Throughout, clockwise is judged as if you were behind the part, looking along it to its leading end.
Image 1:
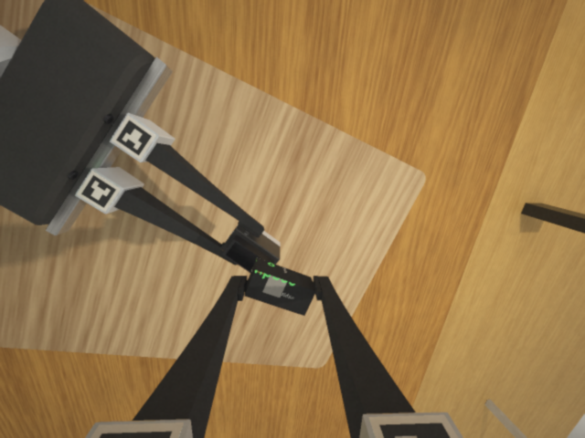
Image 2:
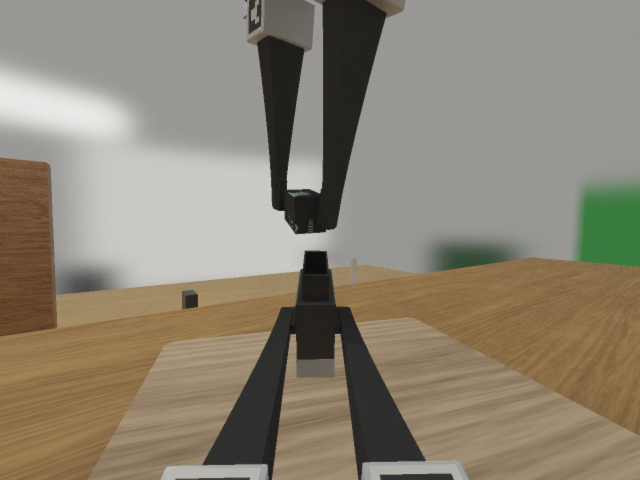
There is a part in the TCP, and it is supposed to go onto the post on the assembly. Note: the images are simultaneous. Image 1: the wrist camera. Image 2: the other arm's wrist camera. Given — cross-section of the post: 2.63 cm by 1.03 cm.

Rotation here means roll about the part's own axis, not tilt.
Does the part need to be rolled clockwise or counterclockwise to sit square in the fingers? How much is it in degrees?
Counterclockwise, 22 degrees
